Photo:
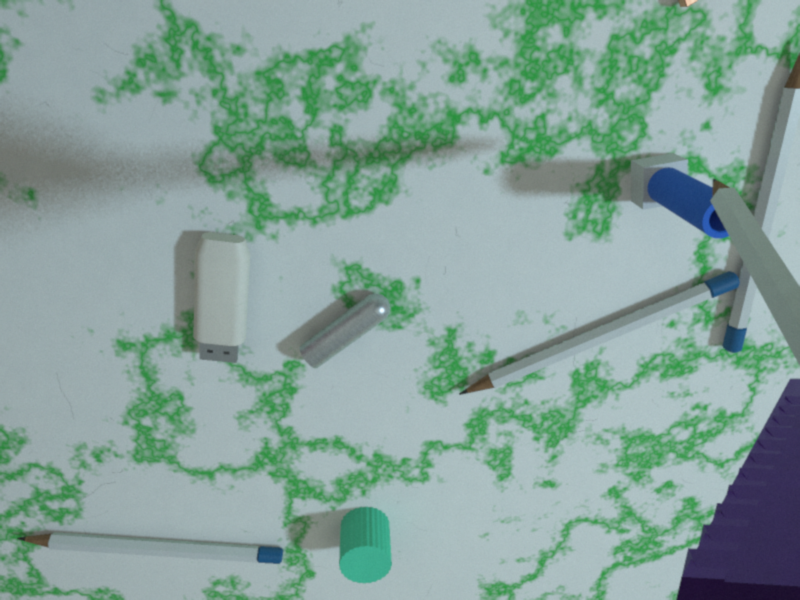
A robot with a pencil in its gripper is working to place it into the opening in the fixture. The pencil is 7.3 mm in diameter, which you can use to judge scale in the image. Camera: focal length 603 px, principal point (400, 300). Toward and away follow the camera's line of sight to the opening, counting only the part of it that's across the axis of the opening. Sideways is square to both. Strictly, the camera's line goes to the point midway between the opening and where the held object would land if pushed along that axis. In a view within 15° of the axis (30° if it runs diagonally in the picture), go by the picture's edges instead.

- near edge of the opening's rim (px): (712, 212)
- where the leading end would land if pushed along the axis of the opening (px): (713, 179)
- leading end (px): (713, 179)
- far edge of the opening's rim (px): (734, 224)
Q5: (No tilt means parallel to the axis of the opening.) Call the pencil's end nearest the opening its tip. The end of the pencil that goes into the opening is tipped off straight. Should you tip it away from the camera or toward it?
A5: toward
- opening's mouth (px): (723, 218)
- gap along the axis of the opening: 0.3 mm
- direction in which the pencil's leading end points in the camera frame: [0.22, -0.52, 0.83]
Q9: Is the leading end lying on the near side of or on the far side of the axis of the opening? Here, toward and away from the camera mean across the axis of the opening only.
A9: near side
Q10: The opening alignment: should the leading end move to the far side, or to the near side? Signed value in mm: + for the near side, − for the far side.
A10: -10.2
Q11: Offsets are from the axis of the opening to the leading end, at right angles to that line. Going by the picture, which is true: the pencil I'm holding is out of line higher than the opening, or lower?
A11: higher
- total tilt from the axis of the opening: 17°
